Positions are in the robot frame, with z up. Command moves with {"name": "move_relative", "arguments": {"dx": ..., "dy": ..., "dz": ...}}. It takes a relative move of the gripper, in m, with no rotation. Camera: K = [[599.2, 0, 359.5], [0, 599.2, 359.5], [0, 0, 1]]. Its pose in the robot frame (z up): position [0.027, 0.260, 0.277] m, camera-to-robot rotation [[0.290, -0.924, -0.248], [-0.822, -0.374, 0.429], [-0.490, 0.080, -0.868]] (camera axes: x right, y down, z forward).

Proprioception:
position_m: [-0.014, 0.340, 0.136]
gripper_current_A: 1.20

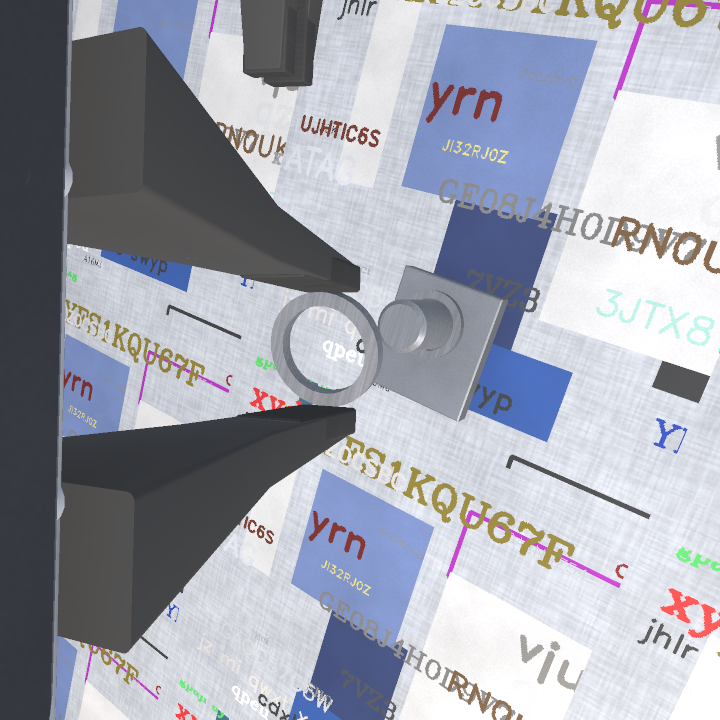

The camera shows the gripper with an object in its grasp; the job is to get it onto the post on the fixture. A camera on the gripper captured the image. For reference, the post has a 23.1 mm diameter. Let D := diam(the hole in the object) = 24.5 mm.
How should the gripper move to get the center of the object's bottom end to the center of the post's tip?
{"name": "move_relative", "arguments": {"dx": -0.004, "dy": 0.021, "dz": -0.089}}
